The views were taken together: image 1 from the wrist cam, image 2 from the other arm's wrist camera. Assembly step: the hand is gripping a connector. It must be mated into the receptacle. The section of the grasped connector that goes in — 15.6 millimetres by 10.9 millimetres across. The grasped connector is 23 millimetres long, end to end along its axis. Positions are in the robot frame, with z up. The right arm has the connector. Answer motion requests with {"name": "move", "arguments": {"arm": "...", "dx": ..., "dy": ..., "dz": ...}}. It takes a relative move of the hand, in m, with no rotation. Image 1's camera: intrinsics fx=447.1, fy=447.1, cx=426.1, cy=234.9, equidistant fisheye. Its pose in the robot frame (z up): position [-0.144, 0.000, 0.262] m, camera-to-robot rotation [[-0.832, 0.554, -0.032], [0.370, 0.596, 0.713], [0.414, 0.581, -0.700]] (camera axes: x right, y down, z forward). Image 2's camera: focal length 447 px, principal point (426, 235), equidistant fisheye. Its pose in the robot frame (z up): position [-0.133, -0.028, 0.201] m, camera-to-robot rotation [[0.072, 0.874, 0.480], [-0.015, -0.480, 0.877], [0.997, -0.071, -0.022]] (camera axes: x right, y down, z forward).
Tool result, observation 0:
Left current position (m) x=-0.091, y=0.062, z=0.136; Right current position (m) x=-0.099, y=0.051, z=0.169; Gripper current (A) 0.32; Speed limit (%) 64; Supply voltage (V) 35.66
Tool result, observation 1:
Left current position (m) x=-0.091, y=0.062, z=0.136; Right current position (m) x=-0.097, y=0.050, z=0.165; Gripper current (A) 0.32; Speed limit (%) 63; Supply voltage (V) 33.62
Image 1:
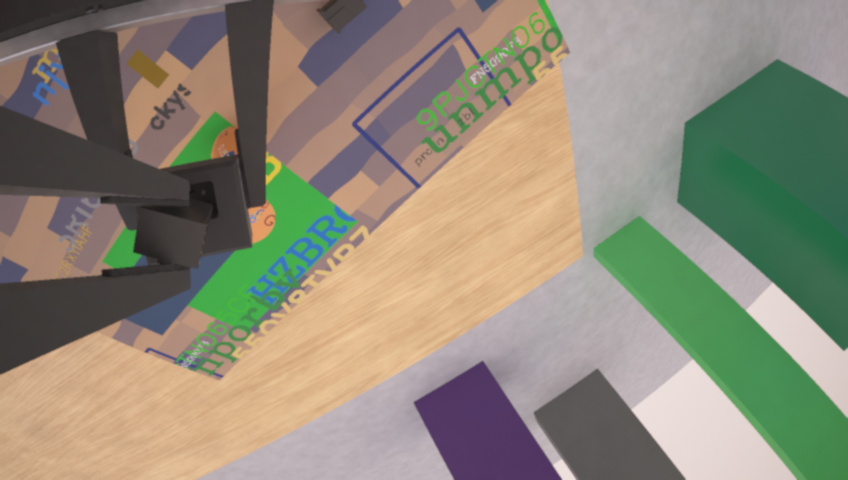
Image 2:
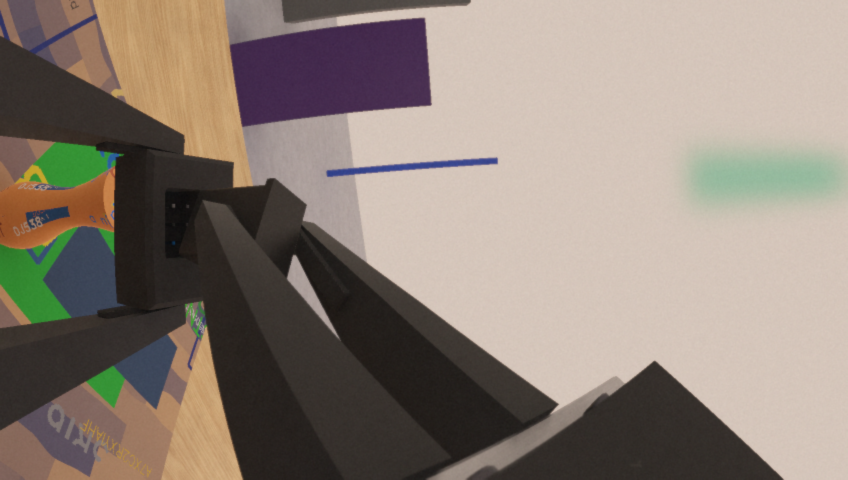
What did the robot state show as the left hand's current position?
x=-0.091, y=0.062, z=0.136

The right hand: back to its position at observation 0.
{"name": "move", "arguments": {"arm": "right", "dx": -0.002, "dy": 0.001, "dz": 0.004}}

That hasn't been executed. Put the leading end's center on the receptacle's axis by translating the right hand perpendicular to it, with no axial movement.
{"name": "move", "arguments": {"arm": "right", "dx": -0.002, "dy": -0.001, "dz": -0.001}}
